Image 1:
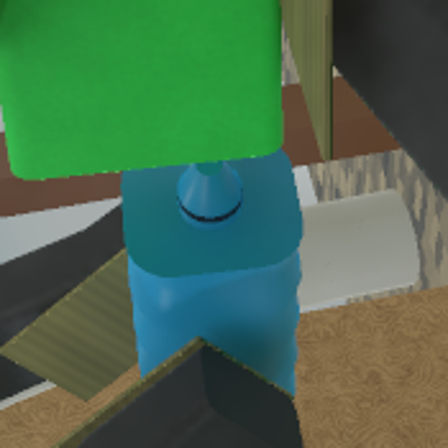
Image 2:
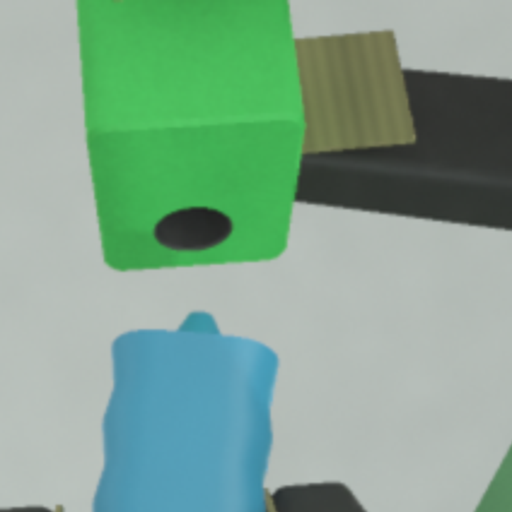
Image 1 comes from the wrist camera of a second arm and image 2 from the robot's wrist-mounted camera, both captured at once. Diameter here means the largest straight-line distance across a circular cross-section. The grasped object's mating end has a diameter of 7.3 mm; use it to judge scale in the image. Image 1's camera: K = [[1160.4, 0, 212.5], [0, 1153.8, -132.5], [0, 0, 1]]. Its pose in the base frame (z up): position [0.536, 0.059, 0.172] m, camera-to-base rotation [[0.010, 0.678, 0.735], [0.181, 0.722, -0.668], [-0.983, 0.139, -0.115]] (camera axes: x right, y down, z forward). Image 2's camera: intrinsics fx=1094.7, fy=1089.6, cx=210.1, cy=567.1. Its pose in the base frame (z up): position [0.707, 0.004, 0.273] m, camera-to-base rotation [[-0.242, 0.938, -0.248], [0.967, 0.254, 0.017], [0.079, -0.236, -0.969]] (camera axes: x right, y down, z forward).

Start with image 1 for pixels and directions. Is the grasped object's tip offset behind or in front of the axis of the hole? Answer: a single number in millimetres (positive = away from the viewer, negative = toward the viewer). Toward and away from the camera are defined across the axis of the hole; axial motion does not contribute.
0.2
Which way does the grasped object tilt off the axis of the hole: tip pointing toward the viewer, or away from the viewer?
toward
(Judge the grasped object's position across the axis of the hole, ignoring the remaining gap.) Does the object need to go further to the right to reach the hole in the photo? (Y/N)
N
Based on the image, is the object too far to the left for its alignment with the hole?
No
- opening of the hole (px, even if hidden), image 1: (191, 93)
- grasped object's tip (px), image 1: (209, 164)
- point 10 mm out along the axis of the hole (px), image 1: (196, 165)
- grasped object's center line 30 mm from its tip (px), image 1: (214, 312)
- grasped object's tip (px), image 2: (200, 317)
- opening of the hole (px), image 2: (193, 230)
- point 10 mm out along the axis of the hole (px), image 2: (201, 309)
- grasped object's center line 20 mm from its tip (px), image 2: (183, 486)
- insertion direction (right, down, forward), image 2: [-0.09, -0.96, 0.26]
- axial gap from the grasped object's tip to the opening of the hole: 10.2 mm
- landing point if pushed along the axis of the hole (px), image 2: (192, 237)
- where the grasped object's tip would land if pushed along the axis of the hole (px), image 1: (205, 91)
